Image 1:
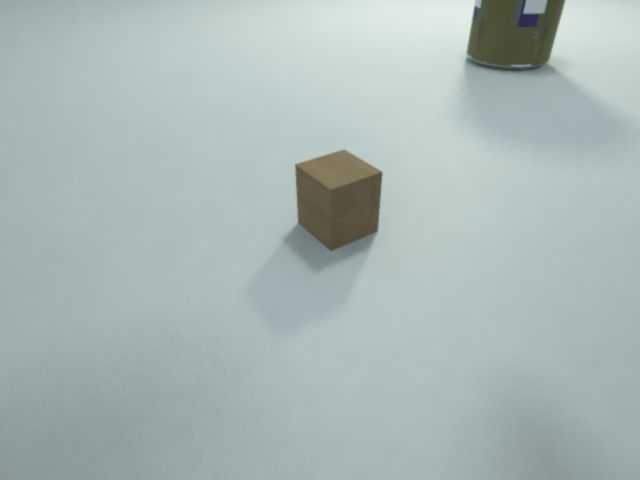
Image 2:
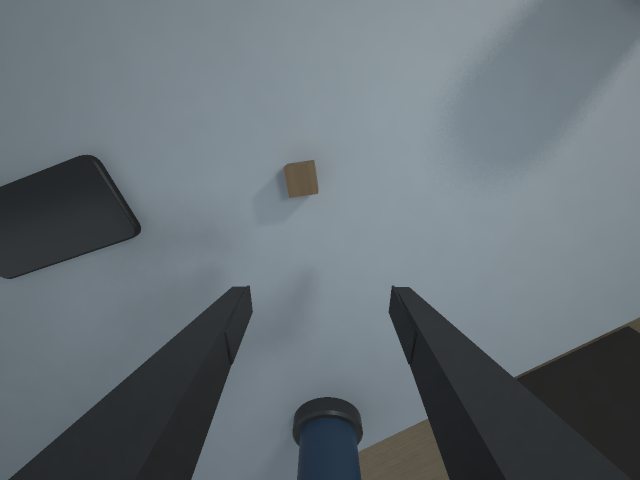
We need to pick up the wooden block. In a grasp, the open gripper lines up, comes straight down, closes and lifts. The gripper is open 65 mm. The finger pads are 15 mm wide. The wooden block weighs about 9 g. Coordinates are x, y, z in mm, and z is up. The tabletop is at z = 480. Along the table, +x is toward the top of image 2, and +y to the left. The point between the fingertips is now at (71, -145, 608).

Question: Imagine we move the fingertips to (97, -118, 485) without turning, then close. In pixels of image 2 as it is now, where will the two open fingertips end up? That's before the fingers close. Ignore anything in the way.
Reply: (252, 190) and (327, 190)

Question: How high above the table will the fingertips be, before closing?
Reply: 5 mm

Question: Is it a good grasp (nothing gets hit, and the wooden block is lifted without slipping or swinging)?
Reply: Yes.

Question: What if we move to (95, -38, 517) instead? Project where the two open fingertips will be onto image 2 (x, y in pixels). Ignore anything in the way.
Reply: (137, 202) and (222, 202)

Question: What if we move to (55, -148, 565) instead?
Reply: (274, 280) and (374, 280)
